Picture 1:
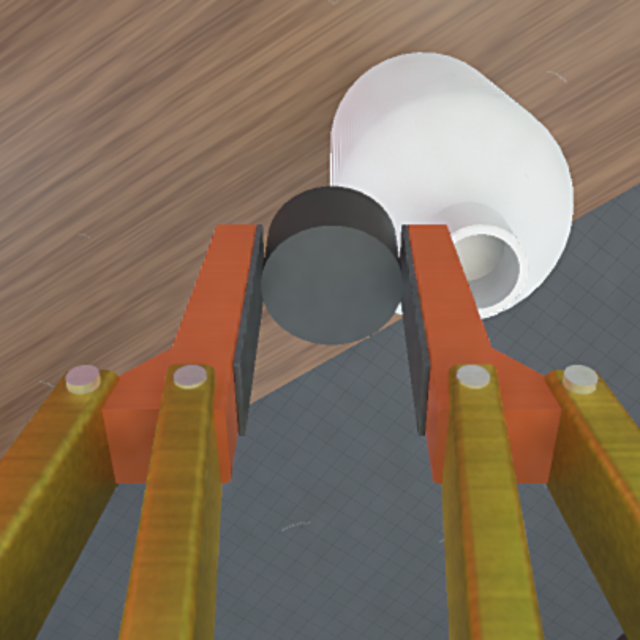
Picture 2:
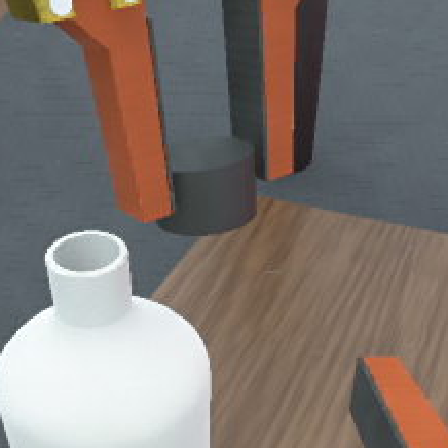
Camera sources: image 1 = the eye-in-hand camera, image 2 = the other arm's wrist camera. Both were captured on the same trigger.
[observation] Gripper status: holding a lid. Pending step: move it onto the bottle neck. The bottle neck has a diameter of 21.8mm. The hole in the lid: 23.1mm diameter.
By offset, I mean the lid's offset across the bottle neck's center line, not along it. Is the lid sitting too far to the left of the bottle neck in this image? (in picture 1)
Yes
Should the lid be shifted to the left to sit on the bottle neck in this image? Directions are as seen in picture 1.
No
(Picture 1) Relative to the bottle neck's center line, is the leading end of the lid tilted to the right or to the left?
Right
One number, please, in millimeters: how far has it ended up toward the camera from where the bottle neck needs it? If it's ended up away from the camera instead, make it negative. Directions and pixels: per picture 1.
+16.2 mm
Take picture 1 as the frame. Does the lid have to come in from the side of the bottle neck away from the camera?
No
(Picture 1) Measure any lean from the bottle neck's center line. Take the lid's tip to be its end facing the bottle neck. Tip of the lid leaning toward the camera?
Yes
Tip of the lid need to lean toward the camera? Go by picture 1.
No
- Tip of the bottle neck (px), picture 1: [479, 272]
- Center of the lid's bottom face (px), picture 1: [331, 243]
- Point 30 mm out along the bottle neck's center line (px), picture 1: [507, 334]
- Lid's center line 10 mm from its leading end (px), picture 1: [331, 268]
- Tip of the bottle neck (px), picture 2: [86, 252]
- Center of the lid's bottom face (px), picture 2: [206, 215]
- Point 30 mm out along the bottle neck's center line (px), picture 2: [71, 144]
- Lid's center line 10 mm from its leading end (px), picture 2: [202, 179]
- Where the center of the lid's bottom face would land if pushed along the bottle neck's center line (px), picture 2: [206, 229]
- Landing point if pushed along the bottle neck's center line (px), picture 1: [331, 236]
